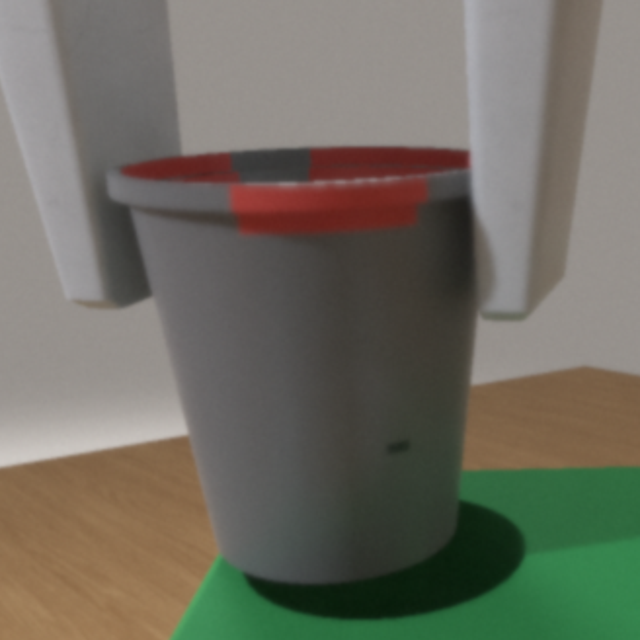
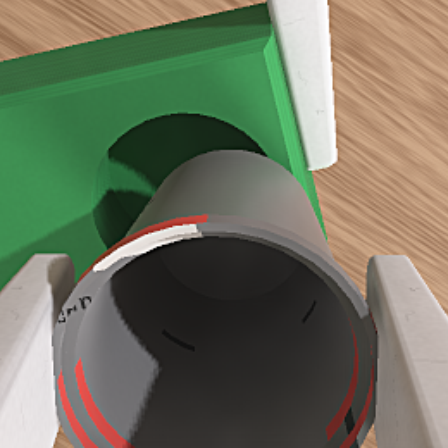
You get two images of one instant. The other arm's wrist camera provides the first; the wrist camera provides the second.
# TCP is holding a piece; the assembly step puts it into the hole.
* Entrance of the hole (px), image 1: (386, 549)
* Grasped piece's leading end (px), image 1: (338, 527)
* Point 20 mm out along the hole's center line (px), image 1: (374, 356)
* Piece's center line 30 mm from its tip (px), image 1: (318, 241)
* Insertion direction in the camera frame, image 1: [0.02, 0.96, 0.29]
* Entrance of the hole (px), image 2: (186, 203)
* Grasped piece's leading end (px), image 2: (231, 227)
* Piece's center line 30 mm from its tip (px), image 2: (219, 339)
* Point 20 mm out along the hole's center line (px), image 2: (172, 268)
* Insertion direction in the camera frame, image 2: [0.00, -0.25, 0.97]
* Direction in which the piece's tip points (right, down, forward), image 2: [0.00, -0.25, 0.97]
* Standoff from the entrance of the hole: 0.2 mm
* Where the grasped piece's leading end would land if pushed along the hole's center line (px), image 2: (231, 227)
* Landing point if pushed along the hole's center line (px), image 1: (338, 529)
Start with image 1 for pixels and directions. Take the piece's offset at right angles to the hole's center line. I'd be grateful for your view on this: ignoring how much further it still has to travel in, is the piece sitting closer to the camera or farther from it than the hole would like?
farther
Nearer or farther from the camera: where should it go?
nearer
